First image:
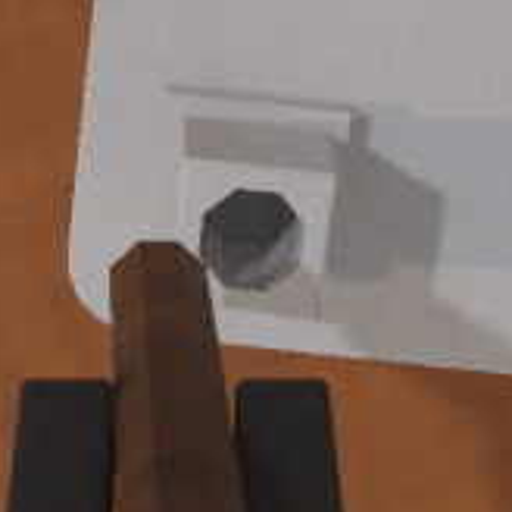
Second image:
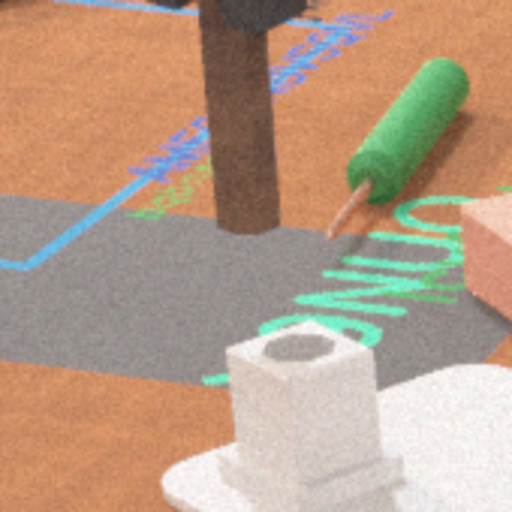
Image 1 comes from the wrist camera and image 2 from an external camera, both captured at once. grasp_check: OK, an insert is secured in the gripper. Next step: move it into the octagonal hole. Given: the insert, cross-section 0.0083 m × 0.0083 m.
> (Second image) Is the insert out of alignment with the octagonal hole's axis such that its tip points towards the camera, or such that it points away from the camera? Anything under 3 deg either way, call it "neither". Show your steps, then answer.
Tip at (249, 222)
20 mm back along its center line: (237, 78)
If it were straight, that would be at (233, 76)
The difference has a component of 1.4 px towards the camera
At about 2.53 px/mm, that's 1.4 / 2.53 = 0.6 mm
Its back end leans asin(0.6 / 20) = 2° that way, so its tip points away from the camera
Answer: neither
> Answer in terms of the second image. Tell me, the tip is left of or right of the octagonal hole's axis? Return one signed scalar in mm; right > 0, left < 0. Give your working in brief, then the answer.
Tip at (249, 222), octagonal hole at (299, 347)
Gap along the axis ≈ 15.3 mm
Pushed straight in, it lands at (260, 330)
Its miss has a component of 36.4 px left
Scale that way ≈ 7.52 px/mm
Offset = 36.4 / 7.52 = 4.8 mm
Answer: -4.8
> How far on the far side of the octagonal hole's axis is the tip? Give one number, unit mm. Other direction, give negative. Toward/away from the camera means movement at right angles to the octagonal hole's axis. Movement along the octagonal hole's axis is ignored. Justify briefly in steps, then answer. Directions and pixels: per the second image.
The second image: tip at (249, 222), octagonal hole at (299, 347)
The first image: tip at (158, 285), octagonal hole at (251, 240)
Let g be the gap along the axis, d the offset away from the second image's camera, and s the offset to the right in the second image
s ≈ -4.8 mm
In the second image it looks 16.8 mm out along the axis: 0.92 g + 0.39 d = 16.8
In the first image it looks 3.0 mm out along the axis: 0.3 g - 0.68 d - 0.67 s = 3.0
Solving: g = 15.3 mm, d = 7.1 mm
Answer: 7.1
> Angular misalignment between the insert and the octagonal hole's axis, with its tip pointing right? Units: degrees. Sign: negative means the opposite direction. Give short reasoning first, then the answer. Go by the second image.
Tip at (249, 222)
20 mm back along its center line: (237, 78)
If it were straight, that would be at (233, 76)
The difference has a component of 3.8 px right
At about 7.82 px/mm, that's 3.8 / 7.82 = 0.5 mm
Its back end leans asin(0.5 / 20) = 1° that way, so its tip points left
Answer: -1
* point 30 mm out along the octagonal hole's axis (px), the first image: (262, 352)
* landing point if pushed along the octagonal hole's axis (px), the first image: (159, 232)
